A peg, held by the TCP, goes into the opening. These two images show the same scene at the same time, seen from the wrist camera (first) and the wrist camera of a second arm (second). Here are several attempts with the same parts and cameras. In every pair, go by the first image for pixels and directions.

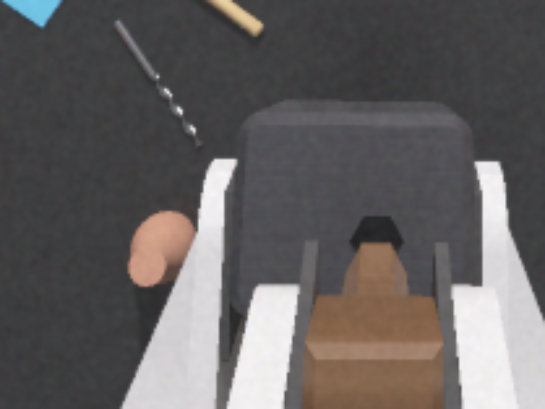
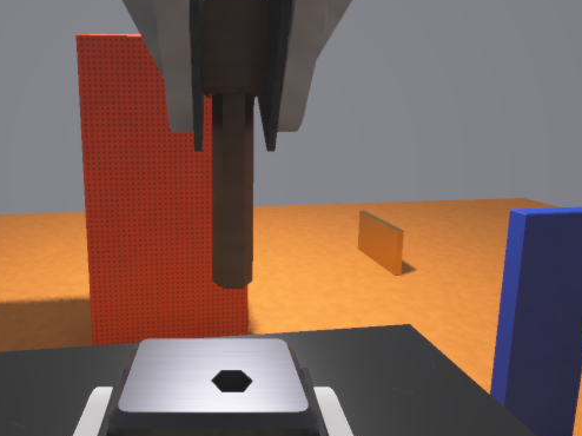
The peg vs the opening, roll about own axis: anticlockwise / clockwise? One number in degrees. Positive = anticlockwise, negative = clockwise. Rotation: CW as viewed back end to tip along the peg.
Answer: 0

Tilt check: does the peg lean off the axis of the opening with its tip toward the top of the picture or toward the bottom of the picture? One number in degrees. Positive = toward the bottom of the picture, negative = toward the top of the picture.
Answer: 0

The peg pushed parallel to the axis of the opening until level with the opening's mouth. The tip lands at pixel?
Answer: [376, 241]

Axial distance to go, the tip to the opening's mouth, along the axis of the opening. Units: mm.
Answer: 20.8 mm

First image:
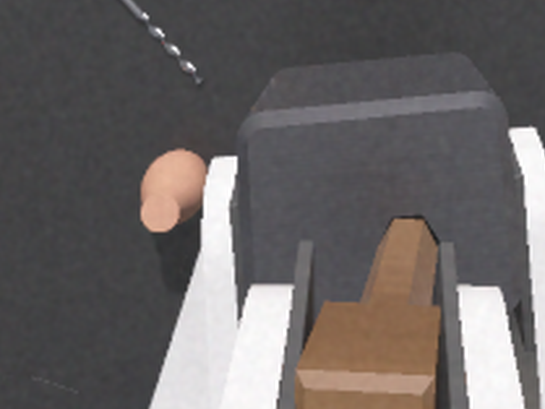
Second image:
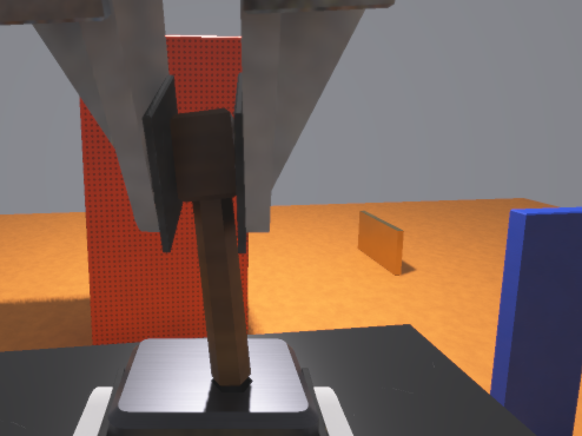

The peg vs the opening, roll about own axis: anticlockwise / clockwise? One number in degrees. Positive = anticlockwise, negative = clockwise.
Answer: -6

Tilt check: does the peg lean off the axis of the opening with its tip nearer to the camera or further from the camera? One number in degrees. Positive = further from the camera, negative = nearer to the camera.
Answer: 3

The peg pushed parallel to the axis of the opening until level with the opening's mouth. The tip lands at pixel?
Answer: [408, 243]

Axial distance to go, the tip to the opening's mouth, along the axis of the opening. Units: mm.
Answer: 0.5 mm
